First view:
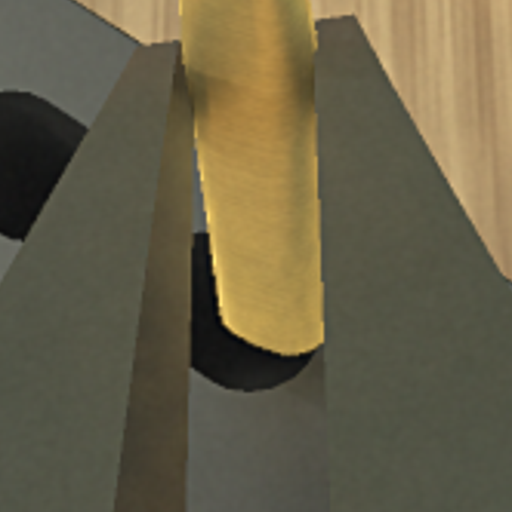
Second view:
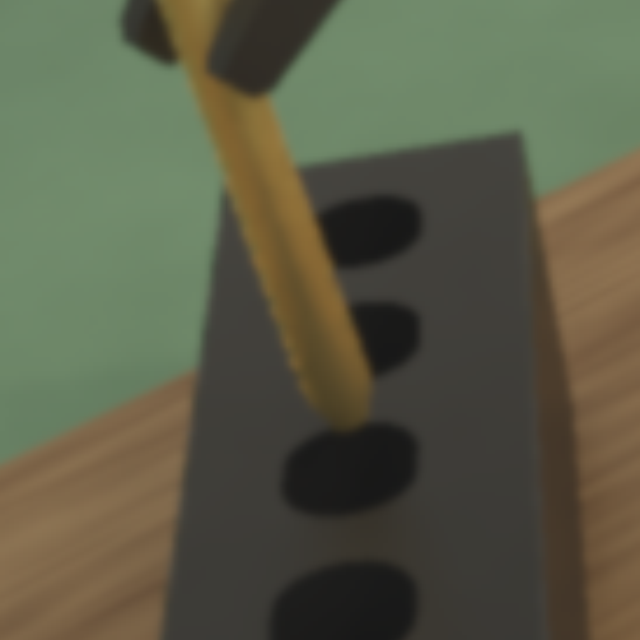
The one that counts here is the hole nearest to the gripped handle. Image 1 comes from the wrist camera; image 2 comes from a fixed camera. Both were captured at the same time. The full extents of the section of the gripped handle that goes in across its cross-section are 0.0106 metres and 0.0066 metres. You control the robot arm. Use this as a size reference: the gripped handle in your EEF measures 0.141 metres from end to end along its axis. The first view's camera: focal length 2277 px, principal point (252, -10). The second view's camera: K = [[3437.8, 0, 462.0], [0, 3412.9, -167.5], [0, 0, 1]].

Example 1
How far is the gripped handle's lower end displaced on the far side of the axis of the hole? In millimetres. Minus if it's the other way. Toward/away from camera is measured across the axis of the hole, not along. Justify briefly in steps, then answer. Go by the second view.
The second view: bottom at (346, 413), hole at (350, 468)
The first view: bottom at (277, 331), hole at (233, 309)
Let g be the gap along the axis, d the offset away from the second view's camera, and s the offset to the right in the second view
s ≈ 0.8 mm
In the second view it looks 5.5 mm out along the axis: 0.87 g + 0.5 d = 5.5
In the first view it looks -3.0 mm out along the axis: 0.32 g - 0.64 d - 0.7 s = -3.0
Solving: g = 3.2 mm, d = 5.4 mm
Answer: 5.4

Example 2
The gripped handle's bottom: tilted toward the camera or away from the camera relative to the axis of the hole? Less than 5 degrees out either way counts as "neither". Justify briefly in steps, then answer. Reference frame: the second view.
If it were straight, the gripped handle would be seen about 61° from end-on
It's seen about 59° from end-on
Its top leans 61 - 59 = 2° toward the camera, so its bottom points away from the camera
Answer: neither

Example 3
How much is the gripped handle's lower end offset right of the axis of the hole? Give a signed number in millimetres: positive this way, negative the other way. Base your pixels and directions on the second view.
0.8

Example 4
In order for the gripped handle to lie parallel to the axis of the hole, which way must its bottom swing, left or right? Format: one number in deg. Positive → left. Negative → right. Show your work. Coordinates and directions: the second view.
Bottom at (346, 413)
30 mm back along its center line: (257, 167)
If it were straight, that would be at (291, 152)
The difference has a component of 36.4 px left
At about 10.17 px/mm, that's 36.4 / 10.17 = 3.6 mm
Its top leans asin(3.6 / 30) = 7° that way, so its bottom points right
Answer: 7

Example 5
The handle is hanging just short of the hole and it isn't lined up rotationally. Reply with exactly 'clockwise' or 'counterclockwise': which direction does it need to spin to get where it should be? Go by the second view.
clockwise

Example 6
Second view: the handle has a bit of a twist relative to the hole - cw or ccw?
ccw

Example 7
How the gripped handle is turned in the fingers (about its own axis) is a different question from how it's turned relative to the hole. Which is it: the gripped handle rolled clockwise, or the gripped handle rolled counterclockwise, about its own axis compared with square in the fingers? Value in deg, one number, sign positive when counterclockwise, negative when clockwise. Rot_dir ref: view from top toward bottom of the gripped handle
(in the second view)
-26
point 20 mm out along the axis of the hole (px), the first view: (215, 238)
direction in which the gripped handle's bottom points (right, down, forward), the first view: [0.05, 0.55, 0.83]
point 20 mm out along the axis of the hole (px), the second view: (313, 294)
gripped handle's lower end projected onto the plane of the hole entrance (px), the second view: (352, 440)
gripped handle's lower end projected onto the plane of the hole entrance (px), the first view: (279, 341)

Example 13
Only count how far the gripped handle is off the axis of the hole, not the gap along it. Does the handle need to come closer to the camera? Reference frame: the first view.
No.

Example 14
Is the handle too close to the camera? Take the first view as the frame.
Yes.
